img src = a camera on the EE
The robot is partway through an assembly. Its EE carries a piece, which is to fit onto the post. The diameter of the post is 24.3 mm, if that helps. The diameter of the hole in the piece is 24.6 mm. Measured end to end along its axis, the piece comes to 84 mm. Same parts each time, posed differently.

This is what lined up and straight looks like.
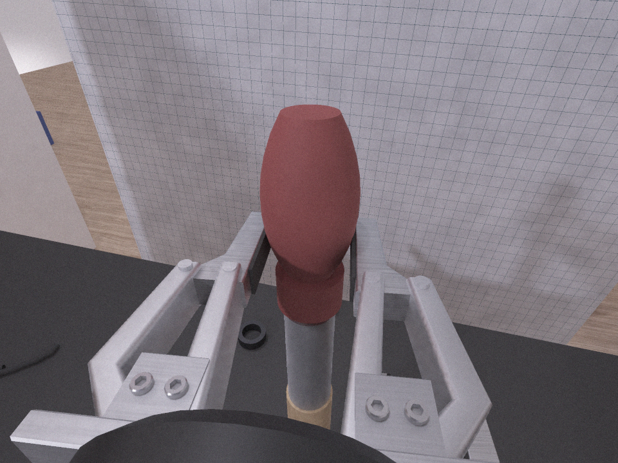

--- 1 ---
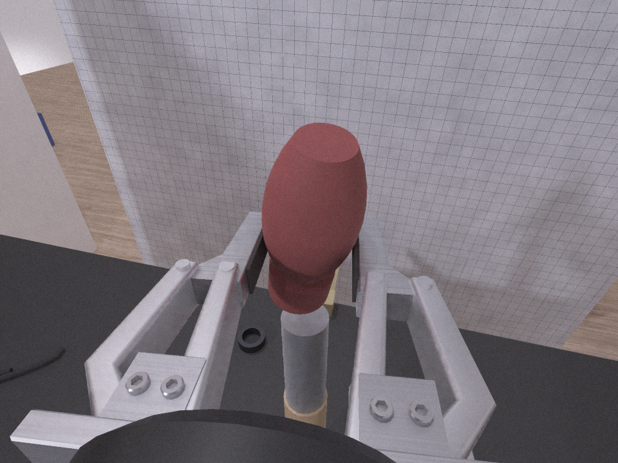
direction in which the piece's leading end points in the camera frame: [-0.12, 0.65, 0.75]
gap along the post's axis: 16 mm

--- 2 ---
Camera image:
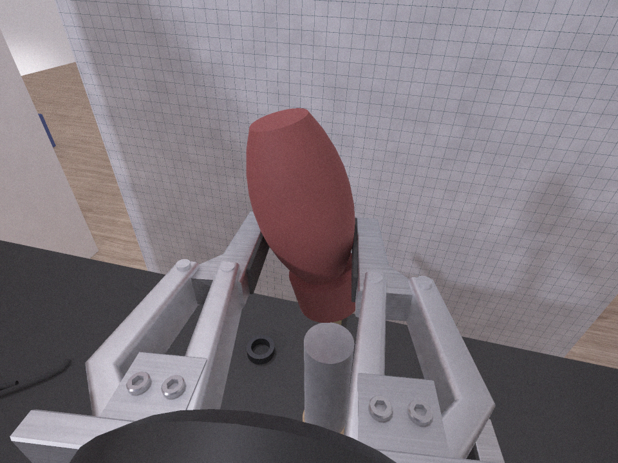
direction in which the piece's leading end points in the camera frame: [0.23, 0.80, 0.55]
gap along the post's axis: 23 mm

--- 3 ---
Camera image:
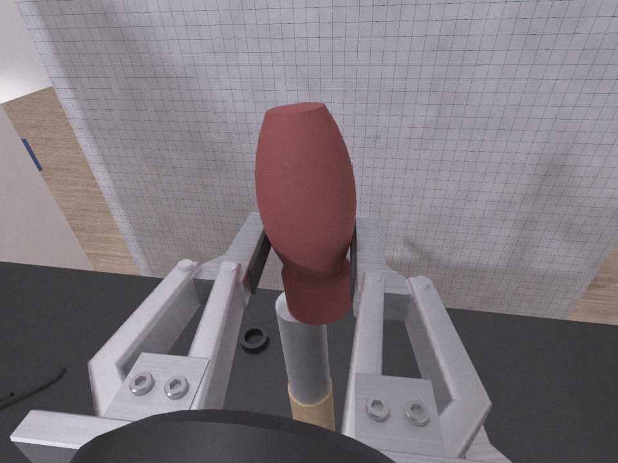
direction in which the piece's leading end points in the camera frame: [0.11, 0.88, 0.47]
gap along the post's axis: 9 mm

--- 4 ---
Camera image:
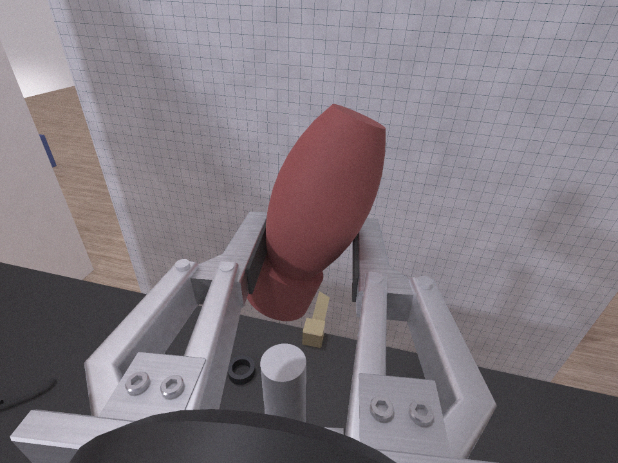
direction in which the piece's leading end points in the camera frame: [-0.37, 0.82, 0.43]
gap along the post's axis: 49 mm

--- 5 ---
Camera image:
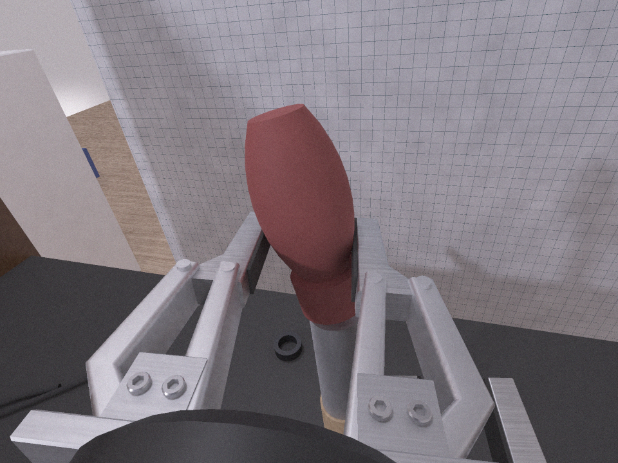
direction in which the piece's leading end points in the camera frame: [0.27, 0.85, 0.45]
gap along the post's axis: 6 mm
